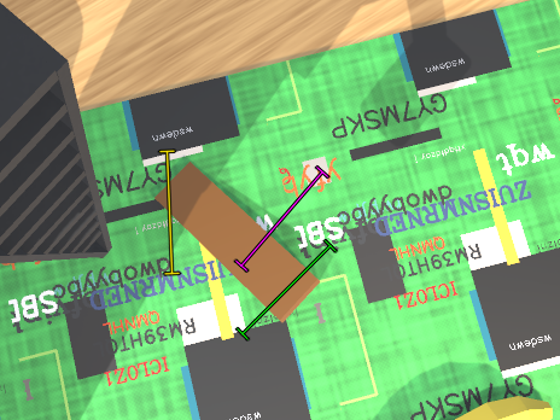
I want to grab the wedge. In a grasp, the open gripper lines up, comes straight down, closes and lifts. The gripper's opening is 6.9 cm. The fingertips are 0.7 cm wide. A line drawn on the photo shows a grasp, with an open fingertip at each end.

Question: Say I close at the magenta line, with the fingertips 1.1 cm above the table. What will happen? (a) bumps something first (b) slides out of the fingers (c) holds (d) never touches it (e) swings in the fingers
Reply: a
